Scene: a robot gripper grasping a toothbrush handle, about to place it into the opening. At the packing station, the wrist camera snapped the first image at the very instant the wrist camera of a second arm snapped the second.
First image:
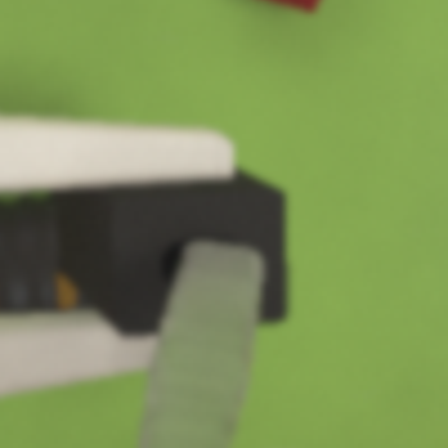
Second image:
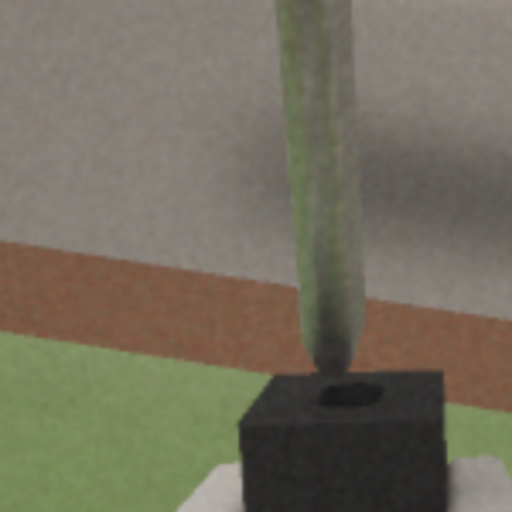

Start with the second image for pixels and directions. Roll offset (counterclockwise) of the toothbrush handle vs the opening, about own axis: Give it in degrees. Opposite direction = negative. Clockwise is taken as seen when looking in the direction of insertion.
-10
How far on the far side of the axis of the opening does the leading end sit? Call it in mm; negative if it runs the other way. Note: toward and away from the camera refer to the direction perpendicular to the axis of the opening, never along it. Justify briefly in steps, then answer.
The second image: leading end at [336, 361], opening at [350, 394]
The first image: leading end at [224, 256], opening at [202, 263]
Let g be the gap along the axis, d the offset away from the second image's camera, and s the offset to the right in the second image
s ≈ -1.2 mm
In the second image it looks 3.5 mm out along the axis: 0.98 g + 0.21 d = 3.5
In the first image it looks -2.5 mm across the axis (down is positive): -0.71 d + 0.7 s = -2.5
Solving: g = 3.1 mm, d = 2.3 mm
Answer: 2.3
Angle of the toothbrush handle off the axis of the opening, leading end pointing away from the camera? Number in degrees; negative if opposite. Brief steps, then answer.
If it were straight, the toothbrush handle would be seen about 79° from end-on
It's seen about 59° from end-on
Its tail end leans 79 - 59 = 20° toward the camera, so its leading end points away from the camera
Answer: 20
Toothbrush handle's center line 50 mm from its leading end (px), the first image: [199, 374]
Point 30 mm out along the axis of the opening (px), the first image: [274, 316]
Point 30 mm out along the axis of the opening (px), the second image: [335, 89]
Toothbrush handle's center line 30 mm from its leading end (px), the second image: [318, 72]
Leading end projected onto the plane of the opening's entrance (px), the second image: [338, 390]
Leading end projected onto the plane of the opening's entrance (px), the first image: [218, 251]
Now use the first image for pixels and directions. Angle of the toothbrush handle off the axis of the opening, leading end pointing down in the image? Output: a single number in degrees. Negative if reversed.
-1
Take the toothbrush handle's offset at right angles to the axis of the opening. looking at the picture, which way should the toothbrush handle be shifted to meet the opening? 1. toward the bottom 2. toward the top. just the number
1
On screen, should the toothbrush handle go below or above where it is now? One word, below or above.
below
